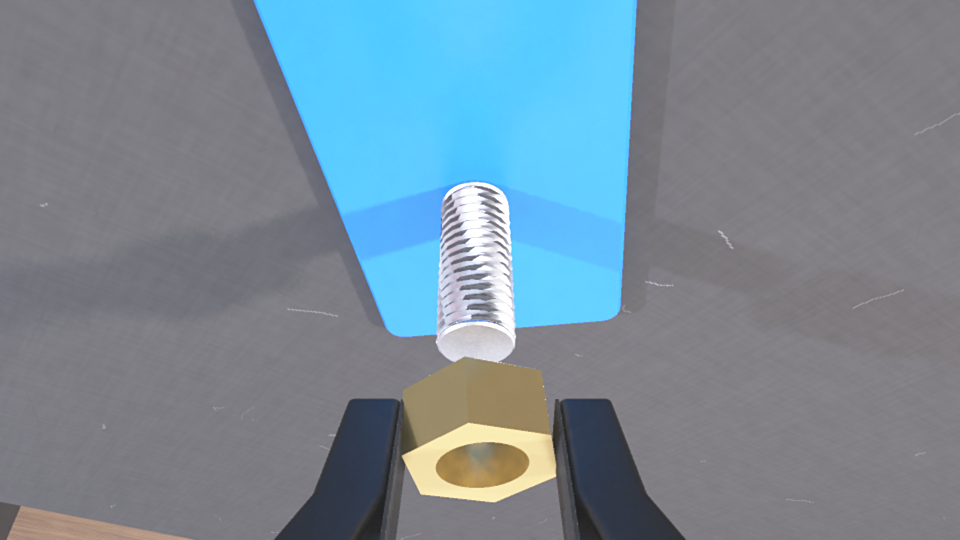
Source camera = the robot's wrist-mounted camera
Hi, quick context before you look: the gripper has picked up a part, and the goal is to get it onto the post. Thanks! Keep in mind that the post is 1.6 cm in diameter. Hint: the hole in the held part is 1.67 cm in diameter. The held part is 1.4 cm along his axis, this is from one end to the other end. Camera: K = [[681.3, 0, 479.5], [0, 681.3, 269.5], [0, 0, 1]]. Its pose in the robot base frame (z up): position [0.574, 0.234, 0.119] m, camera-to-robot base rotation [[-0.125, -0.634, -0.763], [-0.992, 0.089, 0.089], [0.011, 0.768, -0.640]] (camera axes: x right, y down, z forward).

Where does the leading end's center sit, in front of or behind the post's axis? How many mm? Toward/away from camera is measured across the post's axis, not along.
behind, 3.3 mm

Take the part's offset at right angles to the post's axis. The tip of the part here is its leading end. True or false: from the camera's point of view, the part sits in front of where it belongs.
False
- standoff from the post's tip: 10.2 mm
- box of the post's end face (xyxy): [439, 324, 513, 365]

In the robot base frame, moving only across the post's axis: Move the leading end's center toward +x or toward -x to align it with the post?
+x

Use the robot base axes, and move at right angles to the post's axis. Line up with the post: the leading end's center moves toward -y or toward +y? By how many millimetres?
-y, 0.2 mm
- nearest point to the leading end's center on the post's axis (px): (476, 391)

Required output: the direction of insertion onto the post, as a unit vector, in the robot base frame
[0.00, 0.00, -1.00]

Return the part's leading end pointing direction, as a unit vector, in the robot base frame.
[-0.06, 0.06, -1.00]
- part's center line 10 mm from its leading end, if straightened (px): (478, 449)
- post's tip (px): (476, 346)

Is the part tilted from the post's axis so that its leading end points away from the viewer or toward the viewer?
away

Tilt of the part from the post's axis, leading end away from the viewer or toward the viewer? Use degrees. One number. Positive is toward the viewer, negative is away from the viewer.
-4
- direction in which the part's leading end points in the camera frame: [-0.07, -0.72, 0.69]
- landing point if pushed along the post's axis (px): (477, 355)
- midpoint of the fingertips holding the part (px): (480, 421)
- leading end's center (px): (477, 400)
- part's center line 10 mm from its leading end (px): (481, 447)
